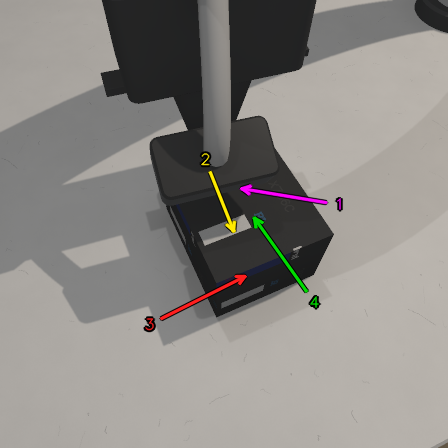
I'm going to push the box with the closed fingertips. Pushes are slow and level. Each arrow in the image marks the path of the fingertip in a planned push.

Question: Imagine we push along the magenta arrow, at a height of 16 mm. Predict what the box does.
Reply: It slides, and turns counterclockwise by about 30° (seen from above).
